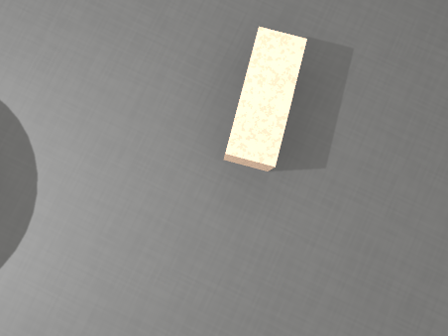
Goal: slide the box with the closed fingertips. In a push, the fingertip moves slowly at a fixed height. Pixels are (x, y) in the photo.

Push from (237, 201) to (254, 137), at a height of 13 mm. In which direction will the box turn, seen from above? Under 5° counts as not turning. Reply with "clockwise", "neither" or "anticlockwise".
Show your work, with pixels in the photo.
In the photo, it goes mostly up.
The center of mass is at (263, 102).
The push's line passes through the center of mass.
Pushing up, through the center of mass, slides it with almost no turn.
Answer: neither
